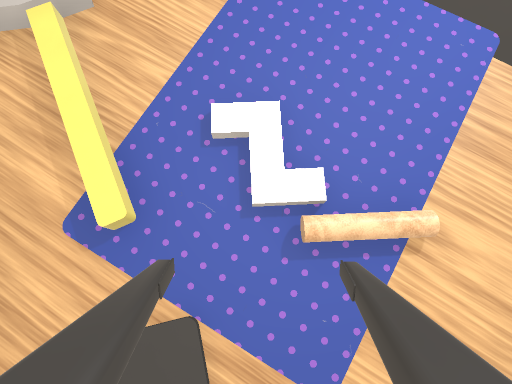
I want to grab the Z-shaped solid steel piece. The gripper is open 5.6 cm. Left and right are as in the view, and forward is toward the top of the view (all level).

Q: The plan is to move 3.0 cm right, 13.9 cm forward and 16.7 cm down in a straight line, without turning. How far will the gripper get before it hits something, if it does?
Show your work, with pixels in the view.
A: Path of the gripper's tip: (257, 266) to (287, 121)
Height above the table: 16.6 cm to -0.1 cm
After 20.1 cm, a finger hits the Z-shaped solid steel piece at (256, 128).
Answer: About 20.1 cm
